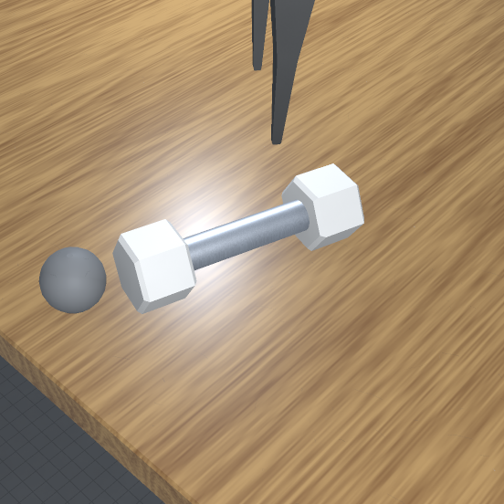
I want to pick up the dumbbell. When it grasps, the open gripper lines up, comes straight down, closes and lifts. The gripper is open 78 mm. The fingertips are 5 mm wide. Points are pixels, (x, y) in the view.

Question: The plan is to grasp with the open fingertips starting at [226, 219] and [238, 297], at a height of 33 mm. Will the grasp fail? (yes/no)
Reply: yes
